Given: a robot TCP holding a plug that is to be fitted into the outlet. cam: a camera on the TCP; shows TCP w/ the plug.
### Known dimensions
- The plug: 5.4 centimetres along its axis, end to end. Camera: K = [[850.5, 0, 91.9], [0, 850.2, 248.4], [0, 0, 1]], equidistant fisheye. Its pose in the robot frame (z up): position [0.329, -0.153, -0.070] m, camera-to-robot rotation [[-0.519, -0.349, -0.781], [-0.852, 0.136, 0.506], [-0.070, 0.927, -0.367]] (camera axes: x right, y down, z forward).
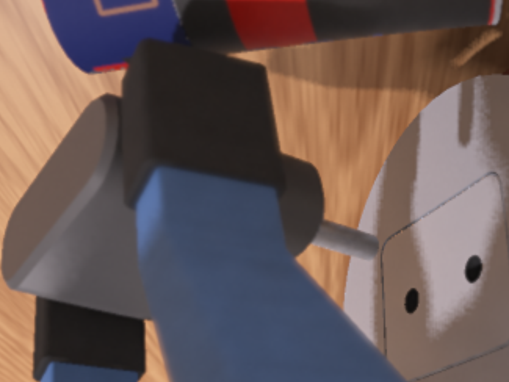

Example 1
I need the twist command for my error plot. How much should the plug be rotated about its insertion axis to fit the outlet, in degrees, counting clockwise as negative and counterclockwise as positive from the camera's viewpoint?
-12°
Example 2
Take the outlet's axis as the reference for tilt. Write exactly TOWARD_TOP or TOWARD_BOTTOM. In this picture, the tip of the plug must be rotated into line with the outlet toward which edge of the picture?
TOWARD_TOP
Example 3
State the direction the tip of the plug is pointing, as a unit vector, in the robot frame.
[-0.84, -0.54, 0.01]
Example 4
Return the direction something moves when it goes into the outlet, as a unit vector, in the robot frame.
[-0.73, -0.69, 0.00]
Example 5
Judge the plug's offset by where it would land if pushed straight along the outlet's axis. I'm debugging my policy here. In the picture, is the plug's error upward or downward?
Downward
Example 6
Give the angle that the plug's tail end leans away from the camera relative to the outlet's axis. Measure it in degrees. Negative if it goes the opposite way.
-10
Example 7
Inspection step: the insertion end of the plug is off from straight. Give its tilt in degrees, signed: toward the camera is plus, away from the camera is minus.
-10°
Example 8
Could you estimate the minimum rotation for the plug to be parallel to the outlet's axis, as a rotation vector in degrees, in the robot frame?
[0, 0, 11]
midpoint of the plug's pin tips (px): (335, 275)
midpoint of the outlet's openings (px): (441, 285)
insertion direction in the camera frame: [0.96, 0.16, 0.22]
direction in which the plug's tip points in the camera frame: [0.90, 0.23, 0.38]
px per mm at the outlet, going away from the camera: 3.2
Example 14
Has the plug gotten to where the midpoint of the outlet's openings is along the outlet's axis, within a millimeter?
no
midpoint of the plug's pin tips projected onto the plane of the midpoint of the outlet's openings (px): (436, 293)
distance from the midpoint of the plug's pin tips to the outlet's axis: 1.8 mm
